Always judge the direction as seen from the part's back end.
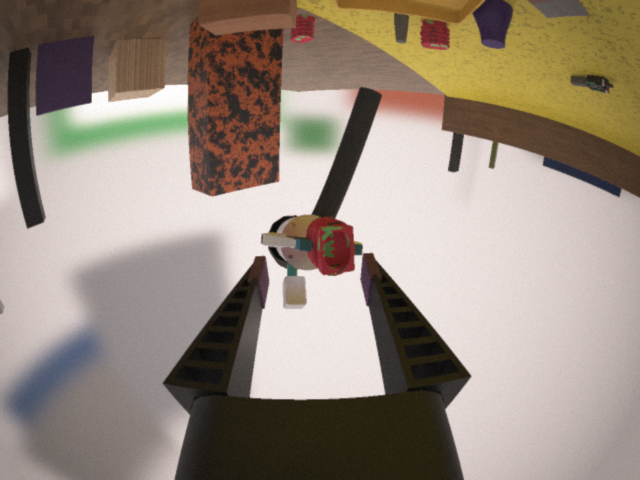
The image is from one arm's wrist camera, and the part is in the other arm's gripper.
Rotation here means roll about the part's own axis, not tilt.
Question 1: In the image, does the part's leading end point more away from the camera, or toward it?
toward
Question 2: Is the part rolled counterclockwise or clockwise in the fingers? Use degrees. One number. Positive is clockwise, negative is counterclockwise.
10.9
